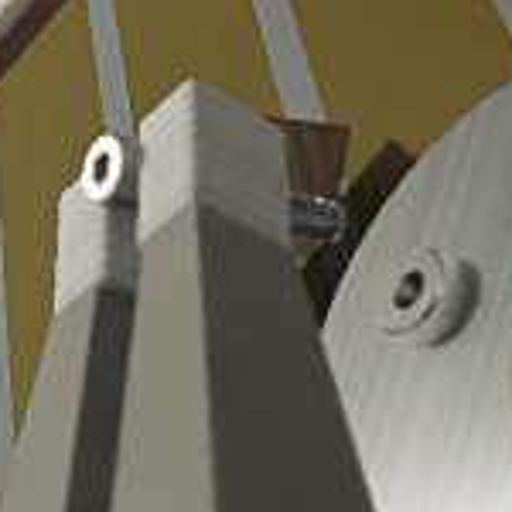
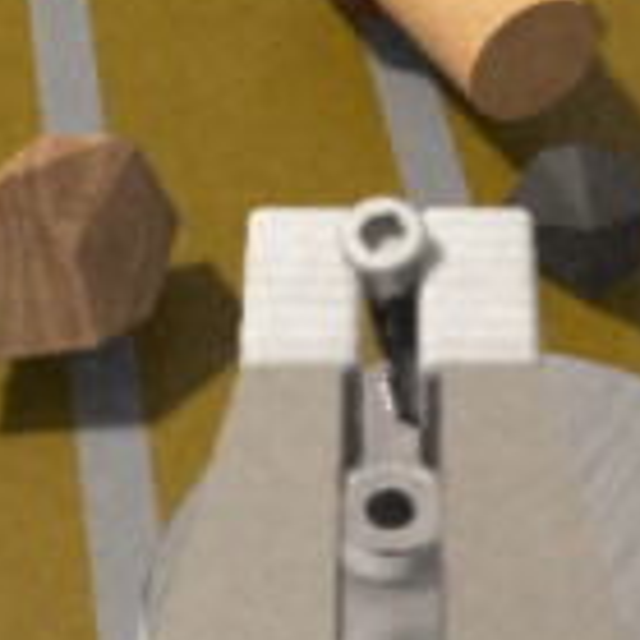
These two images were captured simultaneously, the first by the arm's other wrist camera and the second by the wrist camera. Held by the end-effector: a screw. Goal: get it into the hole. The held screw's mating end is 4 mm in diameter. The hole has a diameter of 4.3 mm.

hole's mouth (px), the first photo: (409, 290)
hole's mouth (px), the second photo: (390, 508)
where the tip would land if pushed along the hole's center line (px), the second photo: (414, 503)
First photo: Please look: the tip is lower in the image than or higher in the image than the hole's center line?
higher
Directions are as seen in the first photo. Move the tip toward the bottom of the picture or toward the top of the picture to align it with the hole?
down
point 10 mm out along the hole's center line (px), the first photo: (334, 247)
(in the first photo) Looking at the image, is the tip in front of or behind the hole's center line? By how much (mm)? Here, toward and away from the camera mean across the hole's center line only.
in front, 1 mm
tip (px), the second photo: (415, 407)
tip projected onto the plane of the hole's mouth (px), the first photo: (422, 275)
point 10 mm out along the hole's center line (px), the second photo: (390, 428)
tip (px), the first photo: (332, 223)
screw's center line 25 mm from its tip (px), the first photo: (111, 170)
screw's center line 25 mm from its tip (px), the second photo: (383, 240)
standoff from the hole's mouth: 12 mm
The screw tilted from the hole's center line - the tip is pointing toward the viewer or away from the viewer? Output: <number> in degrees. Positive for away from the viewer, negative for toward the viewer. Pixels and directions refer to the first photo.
8
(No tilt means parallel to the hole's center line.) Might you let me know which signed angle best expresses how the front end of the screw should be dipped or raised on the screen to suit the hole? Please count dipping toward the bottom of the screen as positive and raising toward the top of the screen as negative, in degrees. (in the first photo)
+13°
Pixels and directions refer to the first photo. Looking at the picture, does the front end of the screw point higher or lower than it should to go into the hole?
higher
